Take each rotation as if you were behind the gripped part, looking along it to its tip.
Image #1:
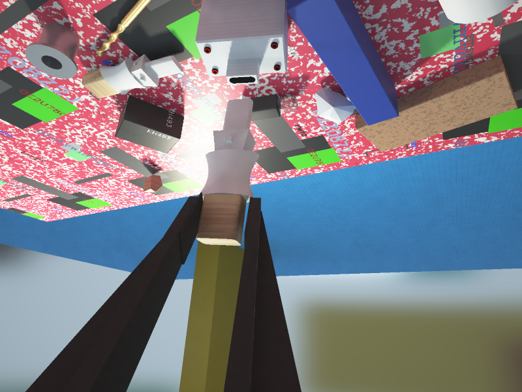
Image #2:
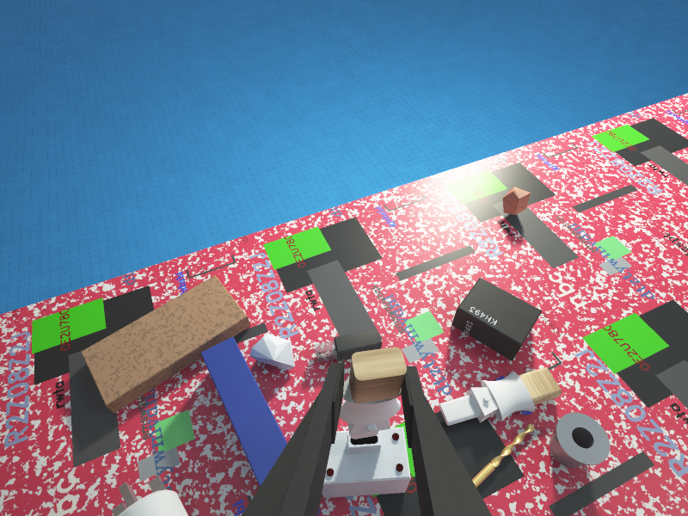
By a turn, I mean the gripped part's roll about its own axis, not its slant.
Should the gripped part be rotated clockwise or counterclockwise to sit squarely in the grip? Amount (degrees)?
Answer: 13° clockwise
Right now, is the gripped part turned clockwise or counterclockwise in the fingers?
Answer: counterclockwise
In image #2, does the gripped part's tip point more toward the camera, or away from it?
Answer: away
